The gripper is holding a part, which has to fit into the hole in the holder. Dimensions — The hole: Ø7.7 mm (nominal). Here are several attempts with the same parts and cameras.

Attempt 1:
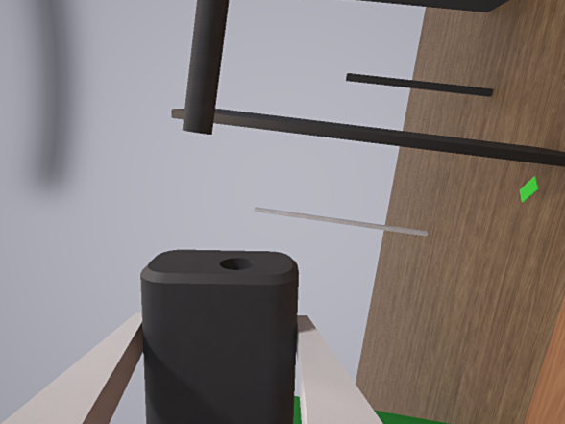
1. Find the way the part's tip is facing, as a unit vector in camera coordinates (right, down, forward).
[-0.16, 0.97, 0.17]

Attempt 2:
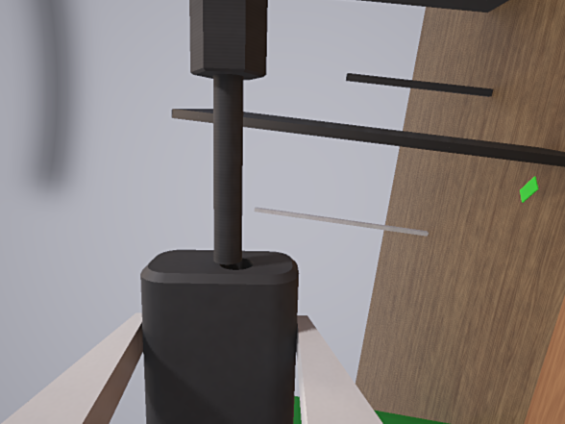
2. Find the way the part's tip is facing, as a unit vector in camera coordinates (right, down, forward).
[-0.03, 0.99, 0.17]

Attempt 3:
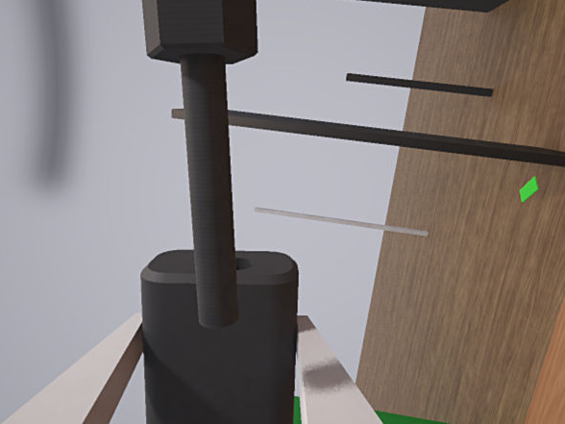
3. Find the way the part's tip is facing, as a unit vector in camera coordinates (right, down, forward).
[0.03, 0.98, 0.17]

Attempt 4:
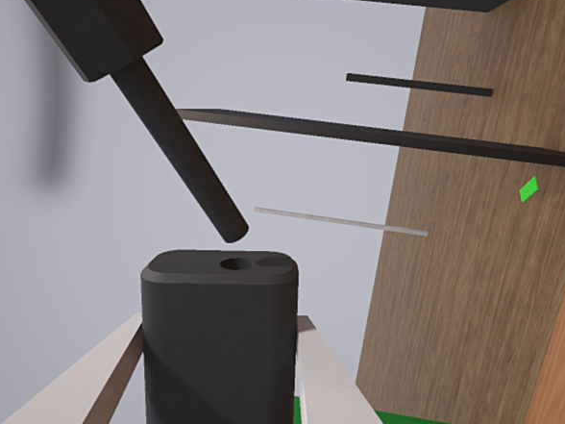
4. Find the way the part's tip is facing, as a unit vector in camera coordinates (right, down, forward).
[0.41, 0.77, 0.49]

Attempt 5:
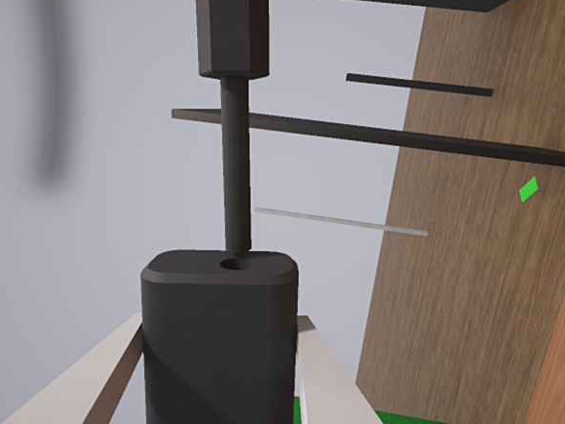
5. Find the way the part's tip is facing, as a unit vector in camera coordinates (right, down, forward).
[0.00, 0.98, 0.18]
